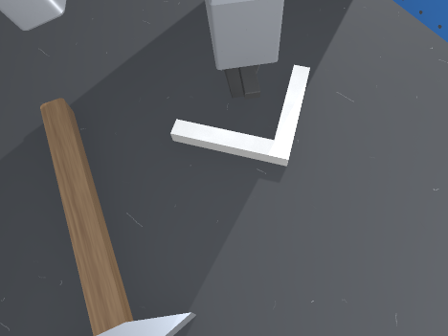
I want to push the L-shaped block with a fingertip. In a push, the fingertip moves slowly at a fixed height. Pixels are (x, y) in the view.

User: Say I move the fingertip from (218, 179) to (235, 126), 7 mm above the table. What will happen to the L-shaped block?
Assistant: It slides, and turns clockwise by about 15° (seen from above).
